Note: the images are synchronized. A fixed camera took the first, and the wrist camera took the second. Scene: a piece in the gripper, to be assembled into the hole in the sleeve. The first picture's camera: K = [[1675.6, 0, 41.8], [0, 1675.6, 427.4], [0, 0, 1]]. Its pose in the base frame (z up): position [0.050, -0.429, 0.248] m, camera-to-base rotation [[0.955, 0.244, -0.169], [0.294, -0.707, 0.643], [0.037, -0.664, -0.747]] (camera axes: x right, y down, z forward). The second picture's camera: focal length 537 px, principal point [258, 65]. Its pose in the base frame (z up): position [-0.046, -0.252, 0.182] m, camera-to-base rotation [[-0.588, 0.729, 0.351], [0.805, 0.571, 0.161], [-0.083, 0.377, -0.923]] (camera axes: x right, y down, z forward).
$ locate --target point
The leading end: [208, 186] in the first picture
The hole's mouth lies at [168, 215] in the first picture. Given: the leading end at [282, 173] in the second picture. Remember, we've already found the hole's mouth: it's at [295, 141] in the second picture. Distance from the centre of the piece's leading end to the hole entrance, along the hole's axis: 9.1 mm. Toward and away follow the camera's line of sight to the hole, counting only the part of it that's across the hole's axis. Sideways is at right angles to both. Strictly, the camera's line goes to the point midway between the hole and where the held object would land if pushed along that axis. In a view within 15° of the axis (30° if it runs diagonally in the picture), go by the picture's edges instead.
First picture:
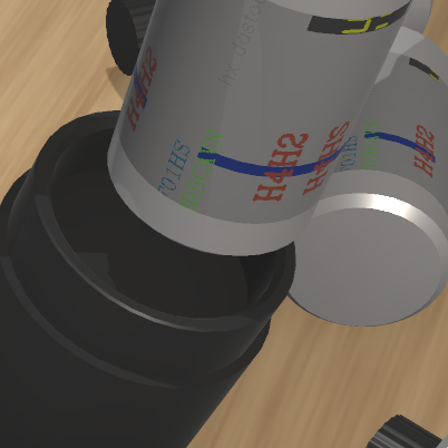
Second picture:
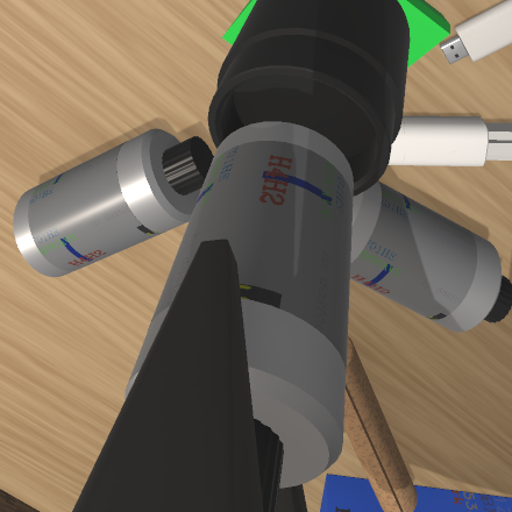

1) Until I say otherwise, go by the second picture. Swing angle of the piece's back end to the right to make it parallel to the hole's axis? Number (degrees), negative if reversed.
-4
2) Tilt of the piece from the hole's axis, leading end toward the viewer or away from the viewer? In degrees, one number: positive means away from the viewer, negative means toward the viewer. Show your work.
If it were straight, the piece would be seen about 50° from end-on
It's seen about 43° from end-on
Its back end leans 50 - 43 = 7° toward the viewer, so its leading end points away from the viewer
Final answer: 7
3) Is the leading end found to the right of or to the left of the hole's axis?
Left
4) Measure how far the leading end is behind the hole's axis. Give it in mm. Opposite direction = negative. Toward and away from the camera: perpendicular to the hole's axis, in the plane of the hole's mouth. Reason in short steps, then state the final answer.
The second picture: leading end at [282, 173], hole at [295, 141]
The first picture: leading end at [208, 186], hole at [168, 215]
Let g be the gap along the axis, d the offset away from the second picture's camera, and s the offset to the right in the second picture
s ≈ -0.7 mm
In the second picture it looks 8.9 mm out along the axis: 0.73 g + 0.69 d = 8.9
In the first picture it looks 3.2 mm across the axis (right is positive): 0.86 d - 0.51 s = 3.2
Solving: g = 9.1 mm, d = 3.3 mm
Final answer: 3.3
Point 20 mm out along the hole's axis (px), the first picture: [217, 136]
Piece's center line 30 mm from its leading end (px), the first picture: [263, 46]
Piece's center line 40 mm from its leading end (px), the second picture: [253, 312]
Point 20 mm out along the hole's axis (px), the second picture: [277, 200]
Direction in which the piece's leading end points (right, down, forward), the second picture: [0.18, -0.51, 0.84]
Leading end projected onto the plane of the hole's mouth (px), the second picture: [290, 148]
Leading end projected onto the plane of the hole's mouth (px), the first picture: [186, 221]
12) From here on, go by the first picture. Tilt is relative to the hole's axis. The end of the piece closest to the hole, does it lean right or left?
It leans right.
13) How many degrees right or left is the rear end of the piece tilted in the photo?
9° left.
